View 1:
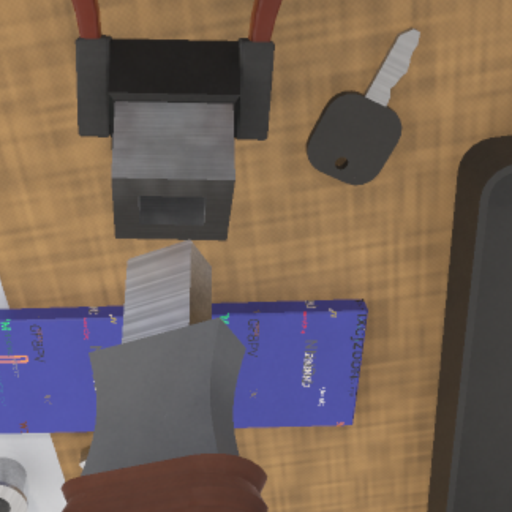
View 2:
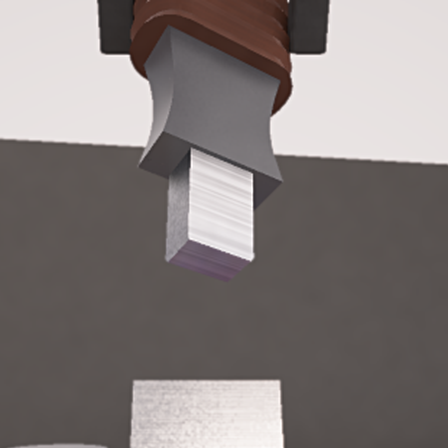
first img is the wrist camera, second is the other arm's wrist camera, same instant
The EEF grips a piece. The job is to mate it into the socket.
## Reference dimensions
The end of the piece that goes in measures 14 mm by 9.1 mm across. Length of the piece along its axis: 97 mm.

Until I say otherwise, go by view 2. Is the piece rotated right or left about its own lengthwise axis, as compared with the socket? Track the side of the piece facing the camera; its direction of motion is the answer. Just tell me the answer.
right

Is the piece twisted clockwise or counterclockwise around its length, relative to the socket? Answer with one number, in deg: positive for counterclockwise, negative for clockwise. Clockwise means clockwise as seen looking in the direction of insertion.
30

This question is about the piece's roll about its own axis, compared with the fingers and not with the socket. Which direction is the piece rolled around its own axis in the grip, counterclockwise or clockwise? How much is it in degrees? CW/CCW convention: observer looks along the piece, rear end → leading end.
29° counterclockwise

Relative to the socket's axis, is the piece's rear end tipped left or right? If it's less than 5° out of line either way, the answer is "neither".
neither

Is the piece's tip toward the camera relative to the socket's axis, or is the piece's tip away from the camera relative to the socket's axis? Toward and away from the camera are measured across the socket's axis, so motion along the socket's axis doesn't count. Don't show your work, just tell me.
toward

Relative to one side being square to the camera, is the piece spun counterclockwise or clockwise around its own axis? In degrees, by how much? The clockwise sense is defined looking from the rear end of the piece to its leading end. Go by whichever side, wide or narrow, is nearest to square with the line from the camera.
29° counterclockwise

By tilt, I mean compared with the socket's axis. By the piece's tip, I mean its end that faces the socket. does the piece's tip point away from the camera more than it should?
yes

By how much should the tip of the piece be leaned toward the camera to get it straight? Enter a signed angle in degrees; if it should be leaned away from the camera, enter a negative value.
3°
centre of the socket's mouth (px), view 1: (172, 210)
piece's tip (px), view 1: (169, 261)
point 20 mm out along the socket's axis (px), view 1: (171, 286)
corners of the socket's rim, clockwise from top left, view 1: (138, 195), (206, 197), (204, 225), (139, 224)
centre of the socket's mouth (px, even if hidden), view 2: (206, 407)
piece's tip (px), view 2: (209, 261)
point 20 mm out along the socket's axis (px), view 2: (206, 320)
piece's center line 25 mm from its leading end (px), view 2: (211, 156)
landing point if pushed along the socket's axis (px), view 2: (209, 370)
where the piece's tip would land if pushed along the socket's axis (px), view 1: (171, 166)
